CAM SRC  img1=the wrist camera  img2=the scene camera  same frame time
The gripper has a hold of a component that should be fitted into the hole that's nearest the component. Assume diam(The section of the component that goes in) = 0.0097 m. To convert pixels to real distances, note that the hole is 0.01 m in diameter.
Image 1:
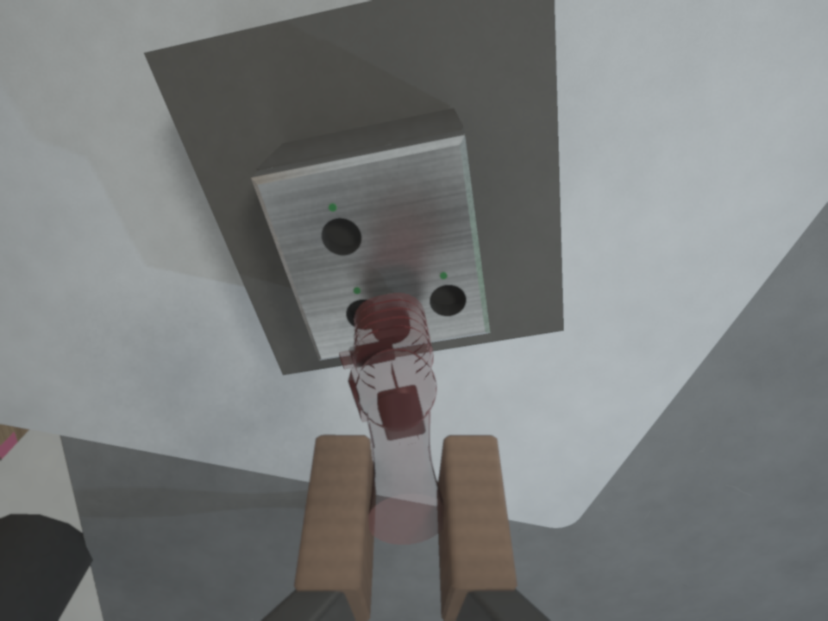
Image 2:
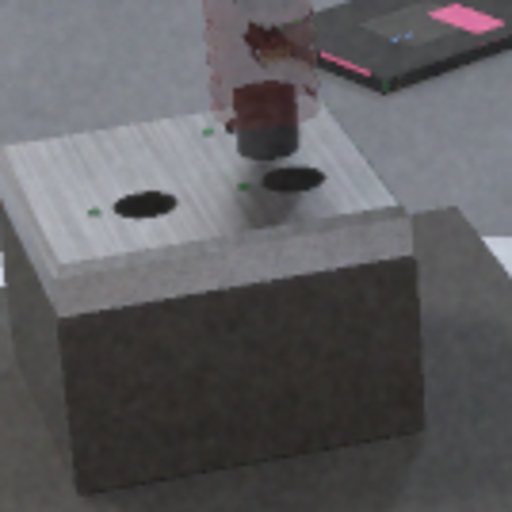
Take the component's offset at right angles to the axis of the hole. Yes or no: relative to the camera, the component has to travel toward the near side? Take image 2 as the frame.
Yes
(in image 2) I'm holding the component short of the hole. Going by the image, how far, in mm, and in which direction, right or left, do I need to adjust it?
3 mm, right
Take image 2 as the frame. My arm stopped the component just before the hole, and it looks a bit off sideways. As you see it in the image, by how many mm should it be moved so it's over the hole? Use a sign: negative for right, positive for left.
-3 mm
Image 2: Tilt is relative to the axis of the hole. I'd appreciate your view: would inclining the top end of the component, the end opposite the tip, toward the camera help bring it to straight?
Yes
